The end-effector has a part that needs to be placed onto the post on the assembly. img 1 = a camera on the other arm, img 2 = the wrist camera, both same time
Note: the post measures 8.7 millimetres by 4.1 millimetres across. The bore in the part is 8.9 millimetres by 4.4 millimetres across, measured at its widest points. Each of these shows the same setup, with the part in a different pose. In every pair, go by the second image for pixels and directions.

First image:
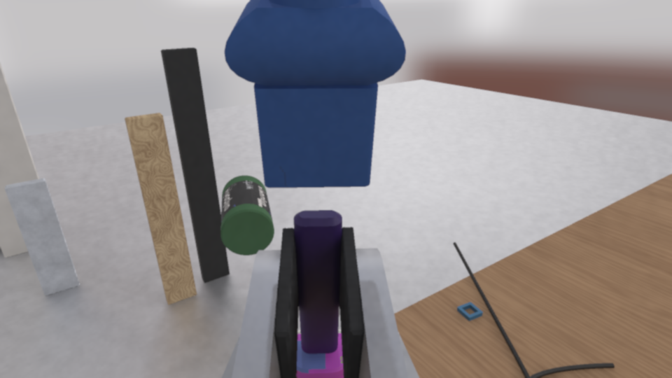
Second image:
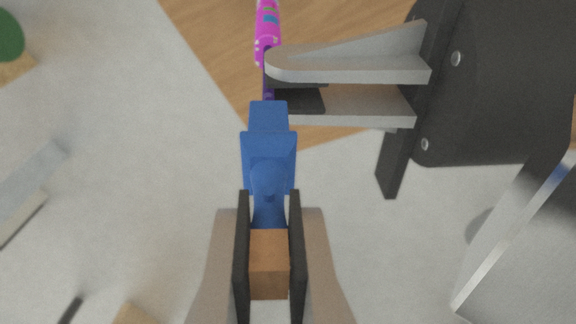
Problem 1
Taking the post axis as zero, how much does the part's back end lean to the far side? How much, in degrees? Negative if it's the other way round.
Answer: 0
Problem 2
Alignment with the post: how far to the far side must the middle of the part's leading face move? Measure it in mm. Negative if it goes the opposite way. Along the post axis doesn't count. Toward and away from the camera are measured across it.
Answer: 0.0
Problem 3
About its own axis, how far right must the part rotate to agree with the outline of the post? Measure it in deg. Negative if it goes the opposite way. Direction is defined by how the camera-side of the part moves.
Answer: 0
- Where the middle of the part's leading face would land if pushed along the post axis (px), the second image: (268, 105)

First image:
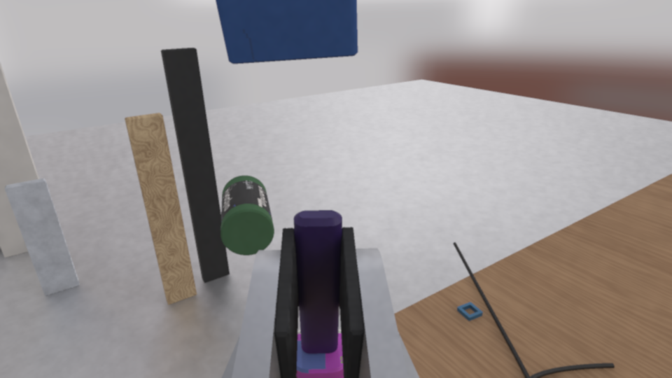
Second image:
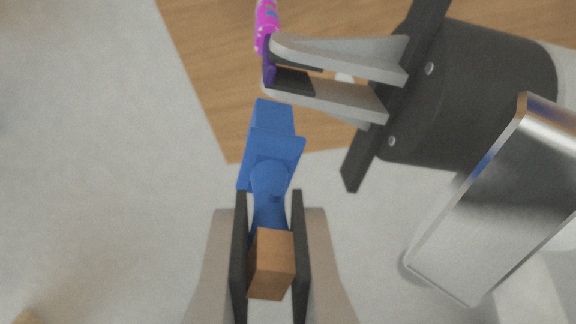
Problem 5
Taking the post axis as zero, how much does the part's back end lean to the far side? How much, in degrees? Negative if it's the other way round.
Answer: +4
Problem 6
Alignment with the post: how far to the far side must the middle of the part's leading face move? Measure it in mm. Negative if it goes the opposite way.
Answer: -2.5
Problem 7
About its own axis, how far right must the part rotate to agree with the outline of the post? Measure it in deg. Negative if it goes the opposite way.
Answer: -1
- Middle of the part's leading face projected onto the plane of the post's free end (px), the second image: (267, 83)

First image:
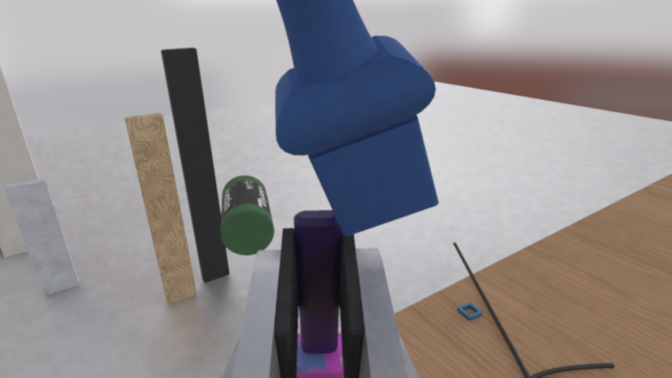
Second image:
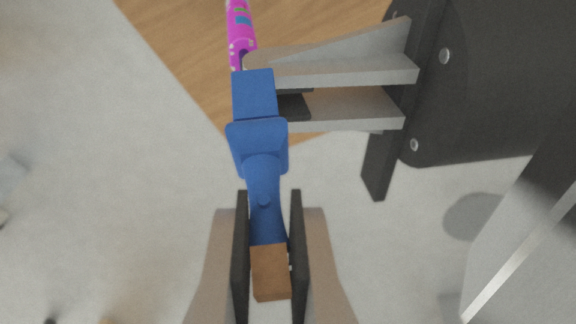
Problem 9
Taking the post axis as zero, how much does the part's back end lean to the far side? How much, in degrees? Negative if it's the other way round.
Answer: +20
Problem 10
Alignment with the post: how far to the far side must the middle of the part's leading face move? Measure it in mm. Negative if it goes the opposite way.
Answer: +11.0
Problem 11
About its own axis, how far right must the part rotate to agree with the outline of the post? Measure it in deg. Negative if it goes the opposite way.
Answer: +5
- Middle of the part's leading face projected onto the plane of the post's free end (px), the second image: (253, 82)

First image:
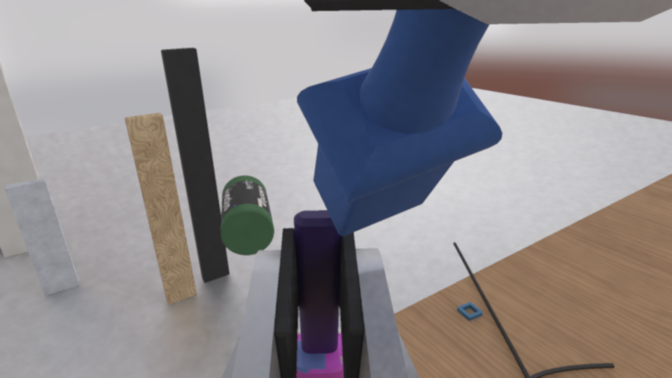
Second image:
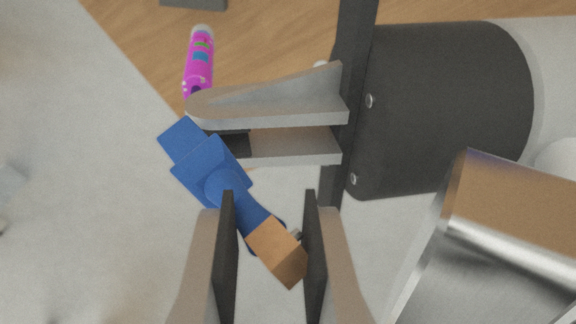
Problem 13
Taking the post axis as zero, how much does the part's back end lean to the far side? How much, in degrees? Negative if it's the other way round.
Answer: -12
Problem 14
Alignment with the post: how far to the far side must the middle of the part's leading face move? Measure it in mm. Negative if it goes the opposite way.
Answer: +8.3
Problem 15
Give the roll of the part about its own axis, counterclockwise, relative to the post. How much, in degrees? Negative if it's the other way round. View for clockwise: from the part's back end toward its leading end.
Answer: +24
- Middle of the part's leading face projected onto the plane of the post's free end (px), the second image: (186, 133)

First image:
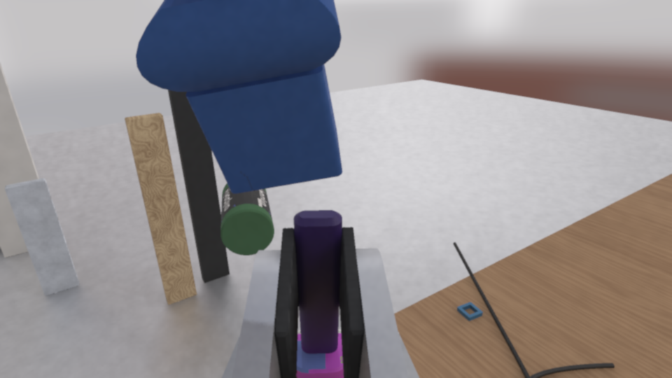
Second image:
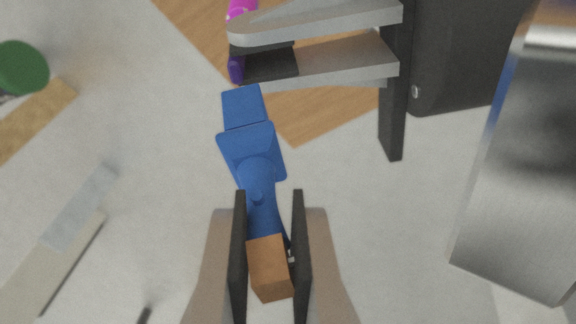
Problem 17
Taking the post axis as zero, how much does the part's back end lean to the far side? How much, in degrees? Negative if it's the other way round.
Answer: +8
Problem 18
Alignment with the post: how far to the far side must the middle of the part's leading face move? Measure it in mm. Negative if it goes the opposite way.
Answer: -3.1
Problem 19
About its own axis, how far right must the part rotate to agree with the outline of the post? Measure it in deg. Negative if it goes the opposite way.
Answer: +2
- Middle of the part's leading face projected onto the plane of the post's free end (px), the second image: (247, 85)
